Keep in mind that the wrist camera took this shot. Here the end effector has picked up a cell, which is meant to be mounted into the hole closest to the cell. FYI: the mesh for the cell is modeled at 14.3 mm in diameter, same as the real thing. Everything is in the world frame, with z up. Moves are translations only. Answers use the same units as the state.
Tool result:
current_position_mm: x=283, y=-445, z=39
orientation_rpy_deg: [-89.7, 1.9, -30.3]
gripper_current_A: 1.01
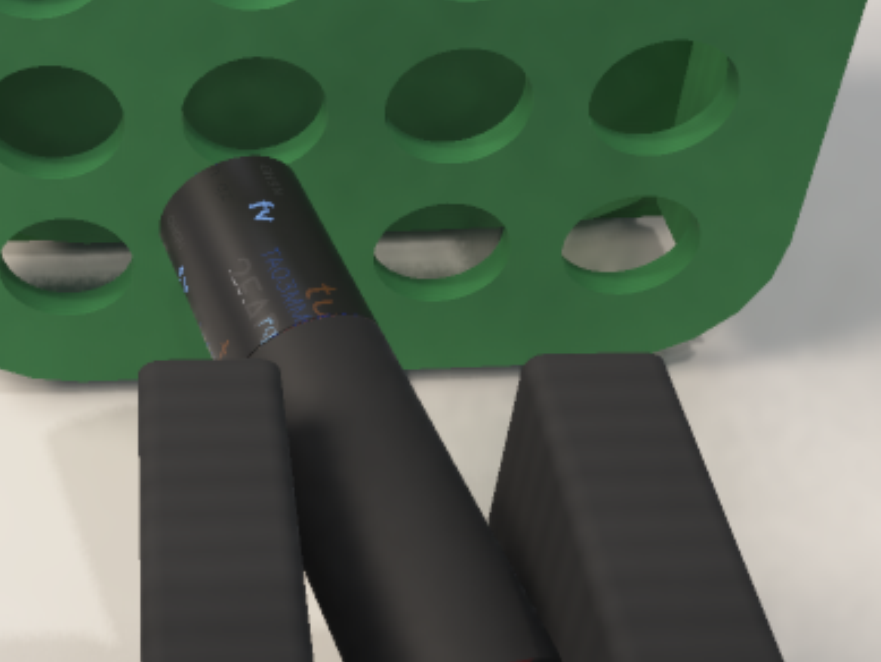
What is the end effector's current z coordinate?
39 mm
